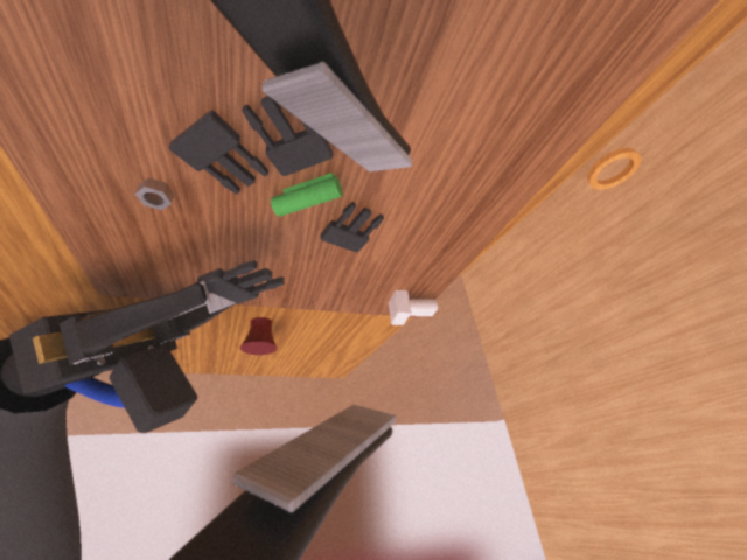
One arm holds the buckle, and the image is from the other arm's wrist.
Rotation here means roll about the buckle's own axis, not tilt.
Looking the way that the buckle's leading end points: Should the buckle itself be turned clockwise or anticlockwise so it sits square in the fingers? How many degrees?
26° clockwise
